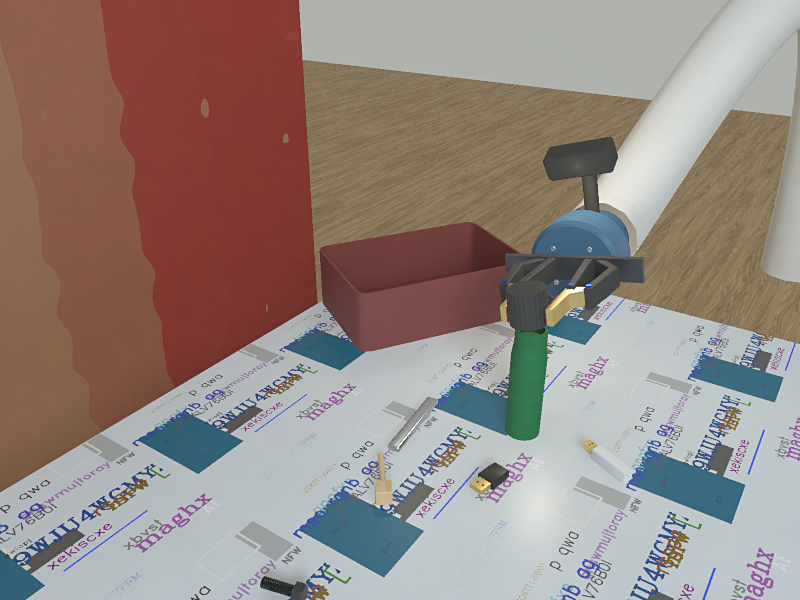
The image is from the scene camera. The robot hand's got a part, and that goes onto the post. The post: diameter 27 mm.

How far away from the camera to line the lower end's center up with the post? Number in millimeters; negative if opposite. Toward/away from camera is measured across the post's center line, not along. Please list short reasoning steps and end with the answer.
Lower end at x=529, y=322, post at x=531, y=328
Gap along the axis ≈ 9.4 mm
Pushed straight on, it lands at x=528, y=332
Its miss has a component of 3.9 px toward the camera
Scale that way ≈ 0.6 px/mm
Offset = 3.9 / 0.6 = 6.5 mm
Final answer: 6.5
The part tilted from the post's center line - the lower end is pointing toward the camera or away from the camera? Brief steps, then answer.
Lower end at x=529, y=322
20 mm back along its center line: x=527, y=299
If it were straight, that would be at x=531, y=300
The difference has a component of 0.7 px away from the camera
At about 0.57 px/mm, that's 0.7 / 0.57 = 1.2 mm
Its top leans asin(1.2 / 20) = 3° that way, so its lower end points toward the camera
Final answer: toward
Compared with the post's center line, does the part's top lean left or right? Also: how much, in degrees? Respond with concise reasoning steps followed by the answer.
Lower end at x=529, y=322
20 mm back along its center line: x=527, y=299
If it were straight, that would be at x=531, y=300
The difference has a component of 4.7 px left
At about 1.28 px/mm, that's 4.7 / 1.28 = 3.7 mm
Its top leans asin(3.7 / 20) = 11° that way, so its lower end points right
Final answer: left, 11°
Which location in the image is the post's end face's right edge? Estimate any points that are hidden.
x=547, y=330
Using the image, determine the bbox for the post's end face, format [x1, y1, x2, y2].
[515, 321, 547, 336]
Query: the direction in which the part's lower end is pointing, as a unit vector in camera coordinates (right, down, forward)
[0.17, 0.92, 0.36]
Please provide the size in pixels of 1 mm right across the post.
1.2
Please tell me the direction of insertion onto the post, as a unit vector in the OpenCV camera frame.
[0.00, 0.89, 0.46]
